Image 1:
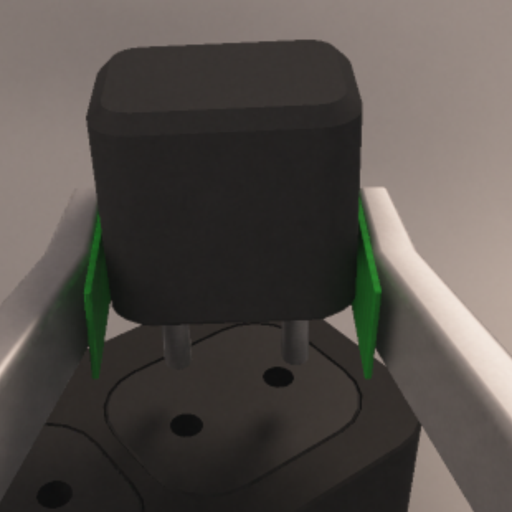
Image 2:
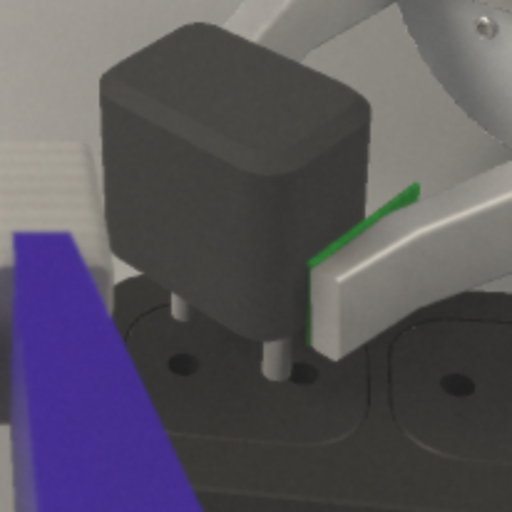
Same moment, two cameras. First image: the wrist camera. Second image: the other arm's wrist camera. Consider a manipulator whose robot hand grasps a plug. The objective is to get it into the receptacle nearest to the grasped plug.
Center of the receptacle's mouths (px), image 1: [233, 400]
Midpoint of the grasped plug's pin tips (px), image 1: [237, 360]
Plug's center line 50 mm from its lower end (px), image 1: [223, 76]
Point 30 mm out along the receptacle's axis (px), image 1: [235, 250]
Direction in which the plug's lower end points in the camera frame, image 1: [0.05, 0.83, 0.55]
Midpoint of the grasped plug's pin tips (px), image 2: [229, 343]
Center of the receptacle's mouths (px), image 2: [242, 369]
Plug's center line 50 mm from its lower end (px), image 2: [231, 84]
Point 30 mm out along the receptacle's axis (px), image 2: [237, 220]
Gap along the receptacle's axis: 6.6 mm
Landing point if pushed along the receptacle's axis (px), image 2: [230, 374]
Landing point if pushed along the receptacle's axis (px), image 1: [236, 390]

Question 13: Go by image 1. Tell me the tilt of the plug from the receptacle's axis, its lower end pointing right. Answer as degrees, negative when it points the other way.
3

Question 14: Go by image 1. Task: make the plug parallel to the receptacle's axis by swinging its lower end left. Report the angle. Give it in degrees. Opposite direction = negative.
3

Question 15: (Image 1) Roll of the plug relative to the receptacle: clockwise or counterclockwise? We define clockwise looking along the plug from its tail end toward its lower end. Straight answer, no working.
Clockwise

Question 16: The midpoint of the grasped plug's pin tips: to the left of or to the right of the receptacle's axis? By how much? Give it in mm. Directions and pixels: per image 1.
Right, 0.4 mm

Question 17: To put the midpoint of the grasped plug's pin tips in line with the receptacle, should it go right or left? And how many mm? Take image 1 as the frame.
Left, 0.4 mm

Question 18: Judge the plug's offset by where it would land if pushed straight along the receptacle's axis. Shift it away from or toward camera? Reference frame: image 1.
Toward

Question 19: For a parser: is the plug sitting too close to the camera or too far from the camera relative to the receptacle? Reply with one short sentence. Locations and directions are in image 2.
It is too close to the camera.

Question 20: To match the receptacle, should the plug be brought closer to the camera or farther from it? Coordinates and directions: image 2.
Farther
